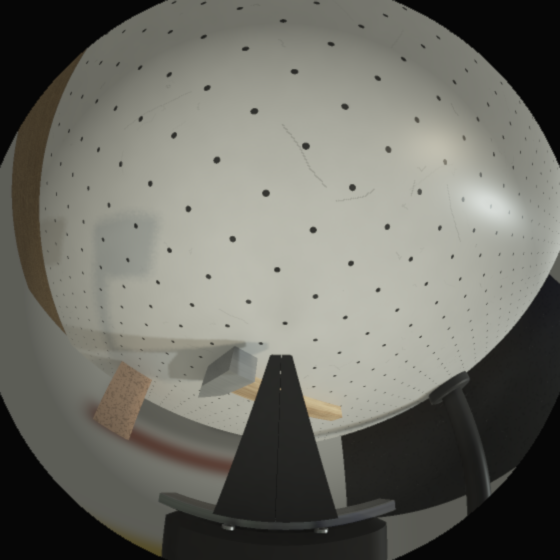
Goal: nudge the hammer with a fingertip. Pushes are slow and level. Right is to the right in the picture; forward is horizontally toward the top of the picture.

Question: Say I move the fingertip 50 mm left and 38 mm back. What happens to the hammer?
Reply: It slides, and turns counterclockwise by about 25° (seen from above).

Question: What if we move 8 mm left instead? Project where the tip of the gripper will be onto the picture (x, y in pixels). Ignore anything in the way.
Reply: [267, 356]

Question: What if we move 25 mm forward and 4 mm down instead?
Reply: [281, 325]
